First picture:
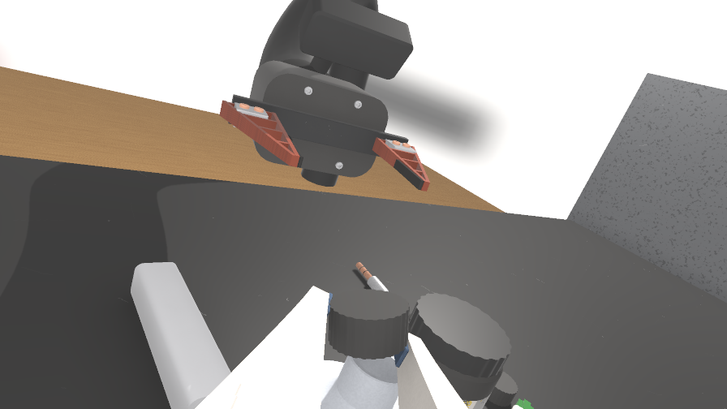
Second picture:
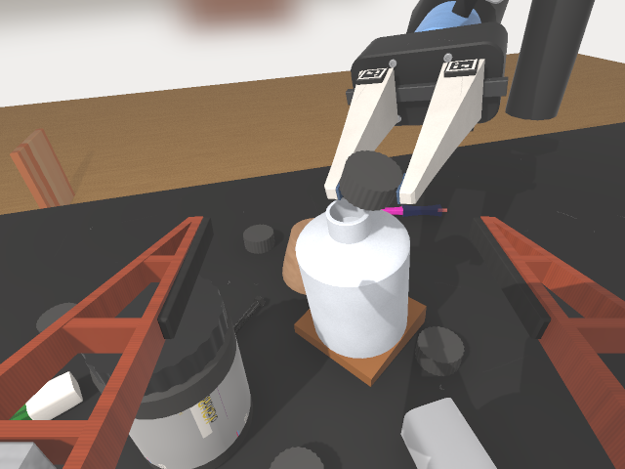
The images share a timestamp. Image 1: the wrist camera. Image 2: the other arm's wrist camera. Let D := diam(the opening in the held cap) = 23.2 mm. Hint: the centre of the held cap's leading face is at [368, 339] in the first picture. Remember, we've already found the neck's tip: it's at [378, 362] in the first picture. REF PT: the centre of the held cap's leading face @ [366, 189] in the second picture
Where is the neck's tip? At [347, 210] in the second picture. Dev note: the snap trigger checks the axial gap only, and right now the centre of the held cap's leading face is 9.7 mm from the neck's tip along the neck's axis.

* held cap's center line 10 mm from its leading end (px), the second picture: [372, 174]
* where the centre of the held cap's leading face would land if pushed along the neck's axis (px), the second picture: [367, 205]

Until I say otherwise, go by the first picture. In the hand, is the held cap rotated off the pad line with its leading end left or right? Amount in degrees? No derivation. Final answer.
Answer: right, 26°
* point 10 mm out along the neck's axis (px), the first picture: [389, 338]
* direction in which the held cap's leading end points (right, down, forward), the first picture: [-0.04, 0.99, 0.15]

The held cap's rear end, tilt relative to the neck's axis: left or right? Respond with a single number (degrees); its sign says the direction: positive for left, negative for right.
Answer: 20

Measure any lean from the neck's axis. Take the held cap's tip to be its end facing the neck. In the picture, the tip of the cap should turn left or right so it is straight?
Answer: left
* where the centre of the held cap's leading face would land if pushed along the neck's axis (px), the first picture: [357, 363]
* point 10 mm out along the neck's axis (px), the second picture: [346, 193]

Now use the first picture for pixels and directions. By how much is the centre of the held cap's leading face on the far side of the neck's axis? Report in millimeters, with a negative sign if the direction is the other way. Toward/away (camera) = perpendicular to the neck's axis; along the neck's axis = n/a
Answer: -7

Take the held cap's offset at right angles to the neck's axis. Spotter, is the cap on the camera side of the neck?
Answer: Yes
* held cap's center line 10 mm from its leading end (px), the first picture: [369, 311]
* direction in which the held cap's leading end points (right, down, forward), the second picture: [-0.17, 0.60, 0.78]

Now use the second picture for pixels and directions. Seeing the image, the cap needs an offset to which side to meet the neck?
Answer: The left

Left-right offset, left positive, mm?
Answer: -10 mm
